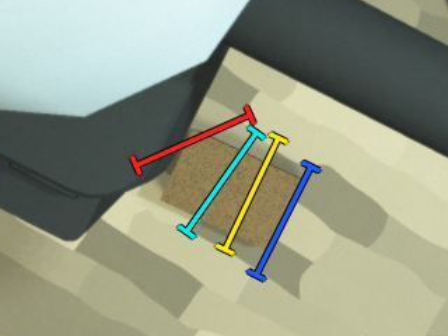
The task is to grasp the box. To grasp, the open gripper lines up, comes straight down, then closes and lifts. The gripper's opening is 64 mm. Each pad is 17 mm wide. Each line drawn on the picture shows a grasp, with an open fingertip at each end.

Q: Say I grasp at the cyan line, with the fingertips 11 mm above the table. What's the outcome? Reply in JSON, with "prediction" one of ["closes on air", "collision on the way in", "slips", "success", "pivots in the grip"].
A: {"prediction": "success"}
